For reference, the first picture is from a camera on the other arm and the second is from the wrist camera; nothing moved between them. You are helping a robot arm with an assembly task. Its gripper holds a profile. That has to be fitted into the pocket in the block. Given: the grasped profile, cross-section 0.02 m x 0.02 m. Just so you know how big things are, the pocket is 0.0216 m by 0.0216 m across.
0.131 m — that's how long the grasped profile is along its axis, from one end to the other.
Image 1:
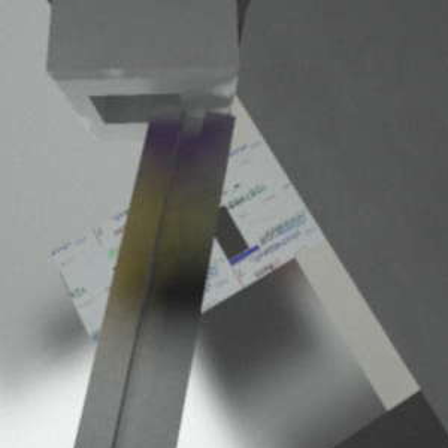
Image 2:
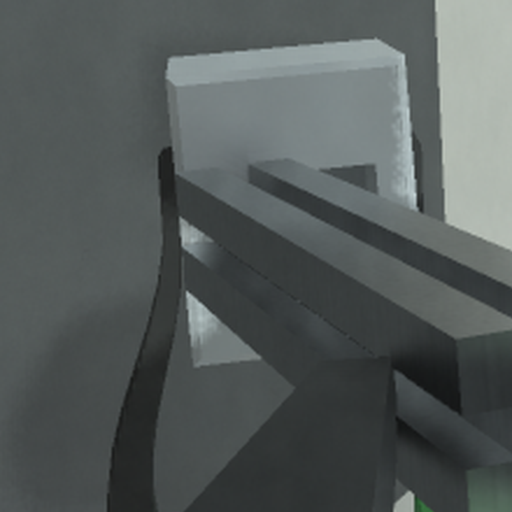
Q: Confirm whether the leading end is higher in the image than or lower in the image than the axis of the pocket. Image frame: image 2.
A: Higher
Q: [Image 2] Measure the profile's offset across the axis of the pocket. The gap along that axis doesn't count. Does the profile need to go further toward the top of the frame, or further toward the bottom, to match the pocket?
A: Further toward the bottom
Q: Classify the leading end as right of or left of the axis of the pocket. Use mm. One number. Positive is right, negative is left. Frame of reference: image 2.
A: -14.2
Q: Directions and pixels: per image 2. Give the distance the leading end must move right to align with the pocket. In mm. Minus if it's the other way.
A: +14.2
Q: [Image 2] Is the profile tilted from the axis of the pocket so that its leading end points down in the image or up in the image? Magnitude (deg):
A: 1 deg down
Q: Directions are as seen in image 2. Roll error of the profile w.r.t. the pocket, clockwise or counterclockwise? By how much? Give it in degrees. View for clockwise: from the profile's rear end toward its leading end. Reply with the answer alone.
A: 0 deg
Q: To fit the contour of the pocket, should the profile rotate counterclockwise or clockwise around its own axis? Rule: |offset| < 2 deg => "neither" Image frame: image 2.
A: neither
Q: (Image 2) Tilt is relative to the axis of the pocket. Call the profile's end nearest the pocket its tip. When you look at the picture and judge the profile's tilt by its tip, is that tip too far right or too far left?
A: The tip is too far left.
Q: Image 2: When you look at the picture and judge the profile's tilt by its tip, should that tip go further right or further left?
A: The tip should go further right.
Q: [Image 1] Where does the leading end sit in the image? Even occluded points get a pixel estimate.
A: x=194, y=121
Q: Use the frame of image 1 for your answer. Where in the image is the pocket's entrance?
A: x=139, y=110
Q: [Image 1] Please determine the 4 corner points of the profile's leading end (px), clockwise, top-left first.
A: x=153, y=101, x=236, y=116, x=231, y=139, x=159, y=126
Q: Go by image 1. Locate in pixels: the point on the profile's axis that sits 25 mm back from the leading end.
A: x=175, y=218
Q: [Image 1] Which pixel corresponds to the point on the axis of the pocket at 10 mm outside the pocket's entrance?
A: x=138, y=148
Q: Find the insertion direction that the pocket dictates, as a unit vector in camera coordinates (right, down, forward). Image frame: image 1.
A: [-0.01, -0.95, 0.32]
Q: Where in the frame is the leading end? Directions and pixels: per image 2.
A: x=237, y=223
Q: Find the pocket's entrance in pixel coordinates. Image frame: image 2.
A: x=319, y=231
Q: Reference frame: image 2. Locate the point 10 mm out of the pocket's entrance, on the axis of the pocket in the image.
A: x=323, y=242
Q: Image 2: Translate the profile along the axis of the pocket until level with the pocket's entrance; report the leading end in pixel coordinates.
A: x=237, y=220
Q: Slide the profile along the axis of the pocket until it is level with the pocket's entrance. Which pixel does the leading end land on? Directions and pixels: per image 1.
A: x=194, y=113
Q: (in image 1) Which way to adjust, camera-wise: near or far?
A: Near.
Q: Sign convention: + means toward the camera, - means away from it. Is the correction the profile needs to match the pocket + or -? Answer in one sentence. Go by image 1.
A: The correction is +.
